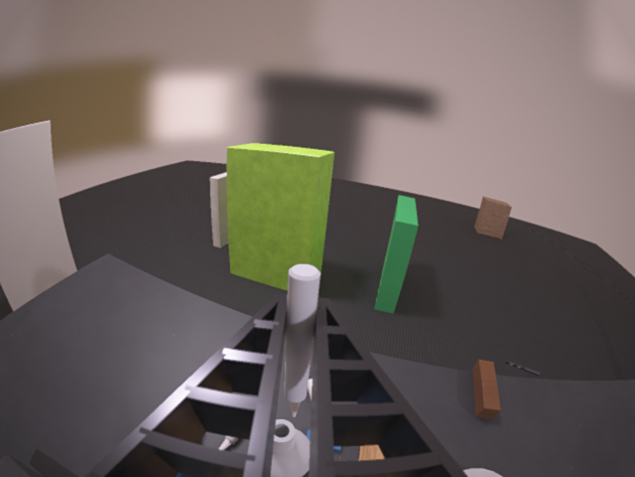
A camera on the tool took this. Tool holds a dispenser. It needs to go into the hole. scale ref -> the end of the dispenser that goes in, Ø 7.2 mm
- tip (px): (293, 416)
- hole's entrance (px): (281, 430)
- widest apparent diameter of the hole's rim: 17 px
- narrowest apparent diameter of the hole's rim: 14 px
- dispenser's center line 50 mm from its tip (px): (298, 354)
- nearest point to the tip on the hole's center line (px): (280, 413)
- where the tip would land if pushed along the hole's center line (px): (292, 432)
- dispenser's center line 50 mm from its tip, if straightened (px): (297, 360)
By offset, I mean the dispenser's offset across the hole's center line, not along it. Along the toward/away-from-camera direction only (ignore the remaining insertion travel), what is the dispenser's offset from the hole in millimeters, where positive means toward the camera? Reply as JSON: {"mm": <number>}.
{"mm": 1.1}
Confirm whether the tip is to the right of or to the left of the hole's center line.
right
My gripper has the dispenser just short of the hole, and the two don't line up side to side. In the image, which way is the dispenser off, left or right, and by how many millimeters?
Right, 6.9 mm
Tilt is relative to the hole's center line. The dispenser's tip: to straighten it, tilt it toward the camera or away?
Away, by 3.7°.
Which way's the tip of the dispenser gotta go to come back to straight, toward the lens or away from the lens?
Away
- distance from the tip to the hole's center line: 7.0 mm
